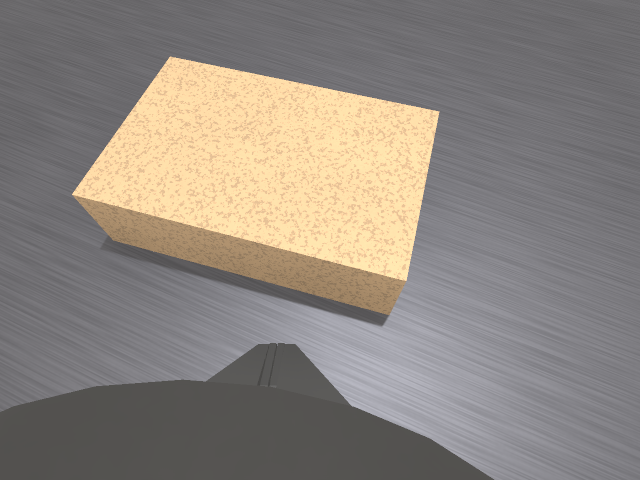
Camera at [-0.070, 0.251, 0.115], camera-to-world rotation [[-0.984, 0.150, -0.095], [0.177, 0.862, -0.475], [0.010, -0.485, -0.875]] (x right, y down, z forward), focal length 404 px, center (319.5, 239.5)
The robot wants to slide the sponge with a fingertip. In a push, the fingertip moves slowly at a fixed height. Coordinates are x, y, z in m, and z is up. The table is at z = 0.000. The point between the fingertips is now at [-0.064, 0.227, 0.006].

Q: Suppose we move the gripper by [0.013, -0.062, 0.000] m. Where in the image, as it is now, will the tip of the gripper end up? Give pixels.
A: [214, 180]

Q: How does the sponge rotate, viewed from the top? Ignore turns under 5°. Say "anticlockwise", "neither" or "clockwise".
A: clockwise
